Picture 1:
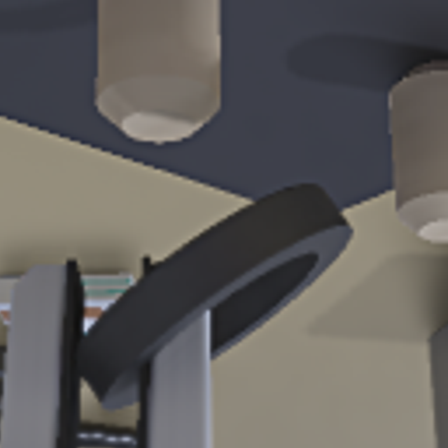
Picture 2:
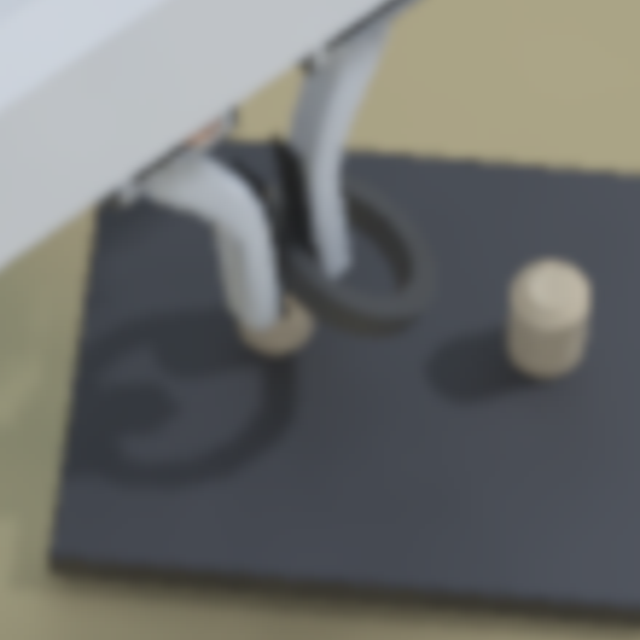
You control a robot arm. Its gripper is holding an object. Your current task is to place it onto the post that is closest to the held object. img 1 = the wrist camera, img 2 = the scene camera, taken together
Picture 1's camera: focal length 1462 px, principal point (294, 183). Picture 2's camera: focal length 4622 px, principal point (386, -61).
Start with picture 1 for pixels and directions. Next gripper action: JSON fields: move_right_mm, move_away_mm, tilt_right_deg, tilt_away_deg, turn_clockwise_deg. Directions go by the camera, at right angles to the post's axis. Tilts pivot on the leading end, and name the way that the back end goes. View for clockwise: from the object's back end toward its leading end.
{"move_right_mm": -2.9, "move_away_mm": -7.9, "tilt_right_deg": -34, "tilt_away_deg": -5, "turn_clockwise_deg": 0}
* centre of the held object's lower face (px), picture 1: (199, 275)
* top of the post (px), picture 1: (158, 126)
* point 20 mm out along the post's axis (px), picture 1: (158, 399)
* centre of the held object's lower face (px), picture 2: (335, 264)
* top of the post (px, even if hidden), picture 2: (276, 264)
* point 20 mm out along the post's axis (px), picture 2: (277, 177)
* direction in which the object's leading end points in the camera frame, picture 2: [-0.51, 0.68, 0.53]
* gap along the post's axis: 8.5 mm
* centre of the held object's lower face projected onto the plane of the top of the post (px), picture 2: (334, 300)
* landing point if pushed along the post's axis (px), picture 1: (198, 170)
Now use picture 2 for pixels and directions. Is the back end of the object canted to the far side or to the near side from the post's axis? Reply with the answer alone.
far side
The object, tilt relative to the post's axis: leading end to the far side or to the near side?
near side
